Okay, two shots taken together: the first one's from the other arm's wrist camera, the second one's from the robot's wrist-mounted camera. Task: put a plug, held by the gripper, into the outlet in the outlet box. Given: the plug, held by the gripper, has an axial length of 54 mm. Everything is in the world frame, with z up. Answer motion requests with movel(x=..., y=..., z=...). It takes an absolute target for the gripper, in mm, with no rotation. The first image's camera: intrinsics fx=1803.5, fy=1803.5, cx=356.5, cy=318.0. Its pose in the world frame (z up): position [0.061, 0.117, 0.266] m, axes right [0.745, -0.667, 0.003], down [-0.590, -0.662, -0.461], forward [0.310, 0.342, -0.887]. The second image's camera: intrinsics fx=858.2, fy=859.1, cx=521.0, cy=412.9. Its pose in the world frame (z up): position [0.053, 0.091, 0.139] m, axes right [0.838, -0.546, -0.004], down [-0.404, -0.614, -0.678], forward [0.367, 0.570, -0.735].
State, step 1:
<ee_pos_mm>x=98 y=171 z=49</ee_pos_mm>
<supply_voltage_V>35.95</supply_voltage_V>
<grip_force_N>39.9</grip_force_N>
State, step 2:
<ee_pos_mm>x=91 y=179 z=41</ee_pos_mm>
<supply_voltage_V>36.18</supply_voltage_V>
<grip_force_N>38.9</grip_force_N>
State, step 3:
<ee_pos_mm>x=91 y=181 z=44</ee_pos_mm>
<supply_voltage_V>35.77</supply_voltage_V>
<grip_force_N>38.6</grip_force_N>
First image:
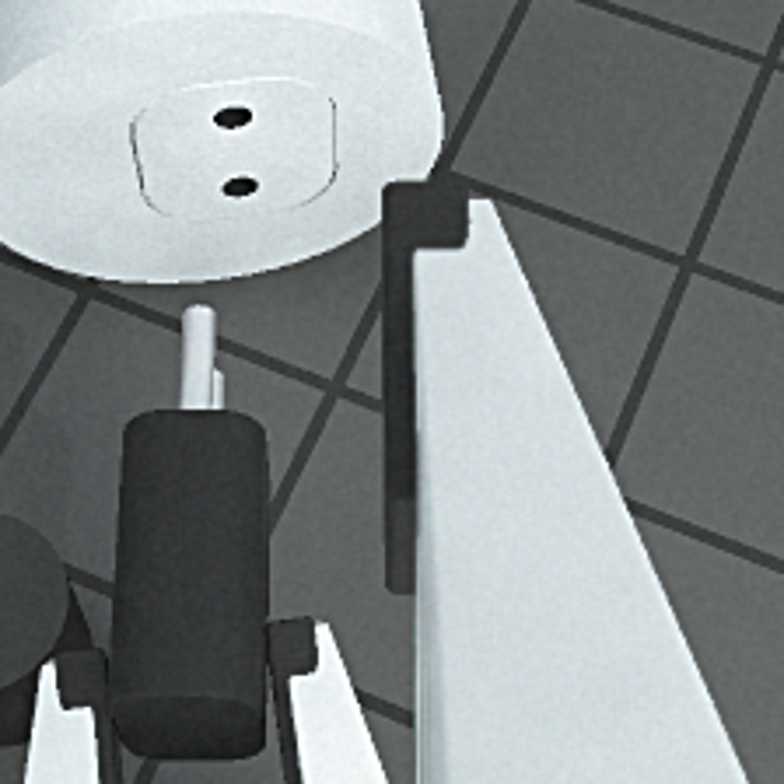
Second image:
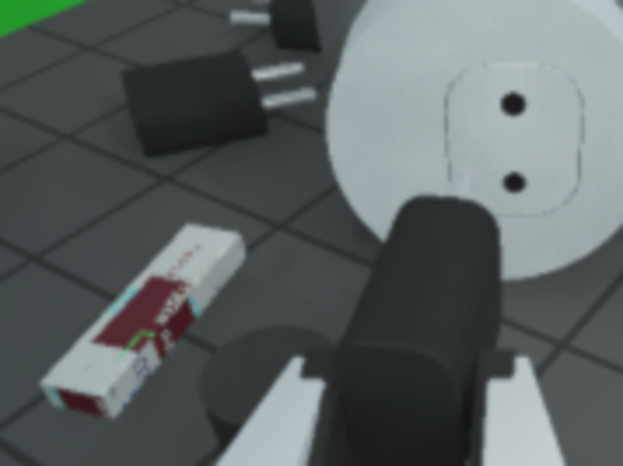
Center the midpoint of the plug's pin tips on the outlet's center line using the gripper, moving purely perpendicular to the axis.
movel(x=98, y=176, z=40)
